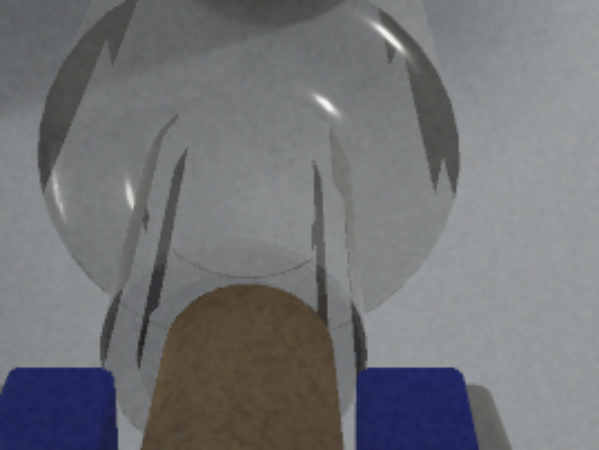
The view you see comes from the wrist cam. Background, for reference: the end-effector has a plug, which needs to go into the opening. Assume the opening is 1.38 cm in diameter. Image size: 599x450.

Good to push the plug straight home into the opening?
No. Move the plug 1.1 mm to the left. Then guide it straight in.
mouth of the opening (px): (233, 359)
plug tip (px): (248, 357)
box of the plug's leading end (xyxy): [163, 283, 334, 428]
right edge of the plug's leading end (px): (333, 363)
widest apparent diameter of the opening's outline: 192 px
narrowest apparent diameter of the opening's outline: 162 px
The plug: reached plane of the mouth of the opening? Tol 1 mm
yes
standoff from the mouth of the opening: 0.2 mm
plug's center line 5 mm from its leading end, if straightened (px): (246, 406)
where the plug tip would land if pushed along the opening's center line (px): (249, 356)
